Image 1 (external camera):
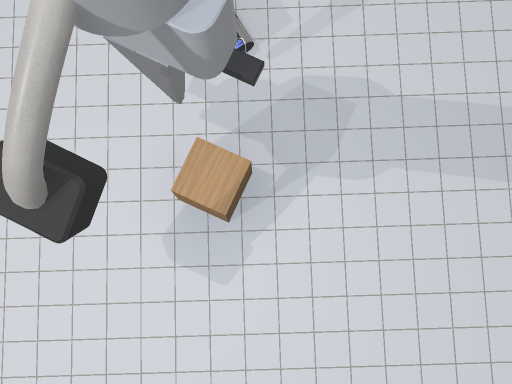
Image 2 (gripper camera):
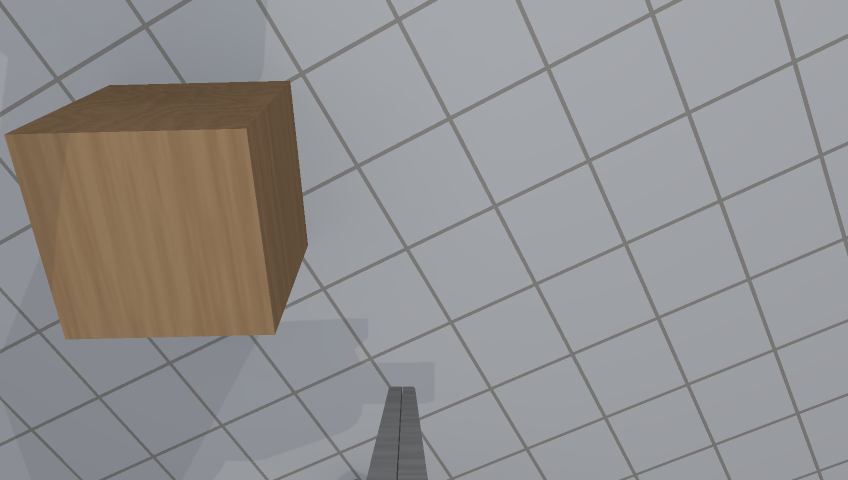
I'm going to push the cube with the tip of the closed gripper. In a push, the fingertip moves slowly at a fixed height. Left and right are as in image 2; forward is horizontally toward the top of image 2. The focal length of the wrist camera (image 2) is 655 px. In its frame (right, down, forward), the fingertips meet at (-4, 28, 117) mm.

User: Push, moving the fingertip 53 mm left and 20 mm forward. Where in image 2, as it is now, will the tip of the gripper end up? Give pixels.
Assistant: (78, 298)

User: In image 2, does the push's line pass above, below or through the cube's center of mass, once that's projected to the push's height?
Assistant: Below it

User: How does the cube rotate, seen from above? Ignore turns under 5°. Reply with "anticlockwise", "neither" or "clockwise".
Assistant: clockwise
